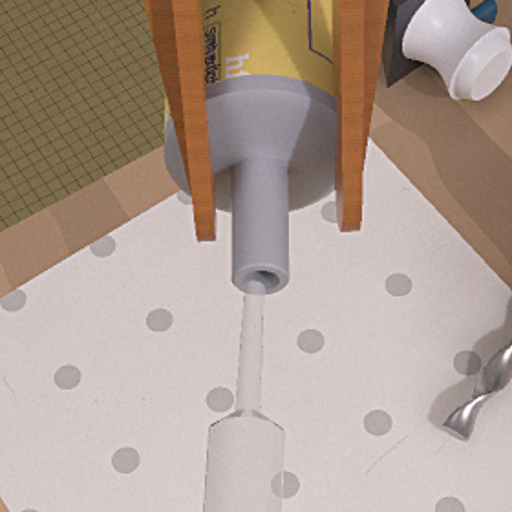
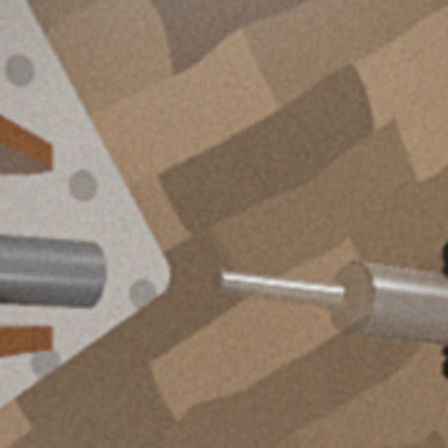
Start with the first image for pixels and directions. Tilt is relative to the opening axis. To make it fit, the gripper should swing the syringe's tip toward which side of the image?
Left
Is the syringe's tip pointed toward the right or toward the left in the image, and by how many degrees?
Toward the right, 3°
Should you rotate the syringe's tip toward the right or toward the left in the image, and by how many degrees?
Toward the left, 3°
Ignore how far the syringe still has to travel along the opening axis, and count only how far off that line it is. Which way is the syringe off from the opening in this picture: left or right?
left
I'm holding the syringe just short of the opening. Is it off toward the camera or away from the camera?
It's off toward the camera.
